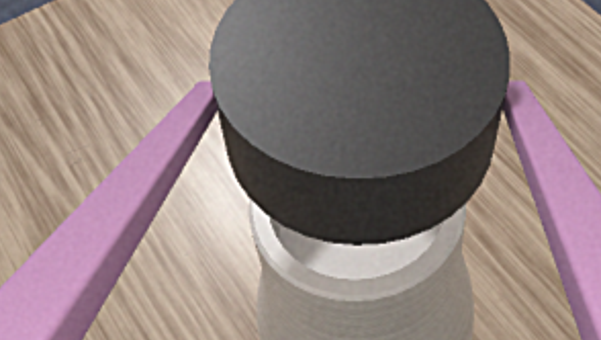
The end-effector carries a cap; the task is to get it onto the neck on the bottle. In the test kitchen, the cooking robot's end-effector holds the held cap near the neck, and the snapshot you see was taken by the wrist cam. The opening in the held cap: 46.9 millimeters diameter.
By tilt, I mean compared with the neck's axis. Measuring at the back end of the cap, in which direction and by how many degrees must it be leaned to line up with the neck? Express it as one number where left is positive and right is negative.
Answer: +1.8°
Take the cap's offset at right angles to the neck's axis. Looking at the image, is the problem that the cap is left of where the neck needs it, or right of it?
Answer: It's right of it.
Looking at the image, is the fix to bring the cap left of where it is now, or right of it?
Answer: The fix is to bring it left.
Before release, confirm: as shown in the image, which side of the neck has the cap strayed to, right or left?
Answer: Right
